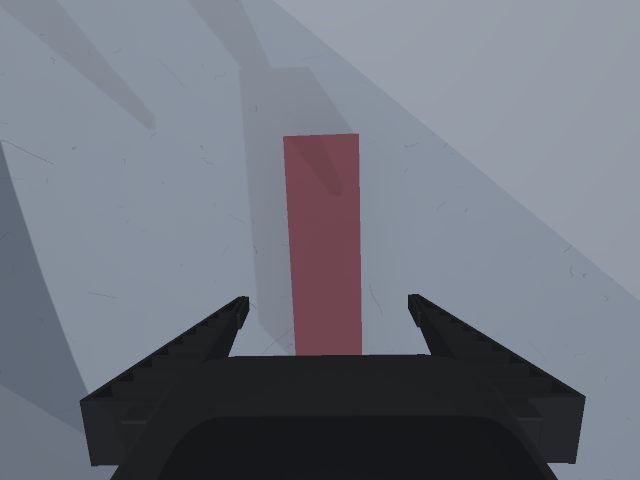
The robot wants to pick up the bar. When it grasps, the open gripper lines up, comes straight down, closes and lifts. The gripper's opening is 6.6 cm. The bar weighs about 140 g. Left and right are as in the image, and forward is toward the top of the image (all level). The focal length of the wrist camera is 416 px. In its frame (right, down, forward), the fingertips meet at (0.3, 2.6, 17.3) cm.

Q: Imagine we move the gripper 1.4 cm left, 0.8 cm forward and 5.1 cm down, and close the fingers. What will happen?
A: It's held firmly, and lifts cleanly.

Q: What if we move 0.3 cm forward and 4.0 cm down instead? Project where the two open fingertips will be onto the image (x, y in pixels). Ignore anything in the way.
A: (263, 267) and (393, 265)

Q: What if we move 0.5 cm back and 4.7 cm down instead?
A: (265, 277) and (390, 275)

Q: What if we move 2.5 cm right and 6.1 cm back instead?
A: (309, 429) and (456, 428)

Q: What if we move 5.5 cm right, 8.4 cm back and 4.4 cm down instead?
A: (366, 411) and (483, 410)

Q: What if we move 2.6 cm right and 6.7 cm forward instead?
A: (310, 138) and (485, 135)

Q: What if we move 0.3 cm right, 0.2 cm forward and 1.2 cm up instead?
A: (250, 310) and (421, 308)
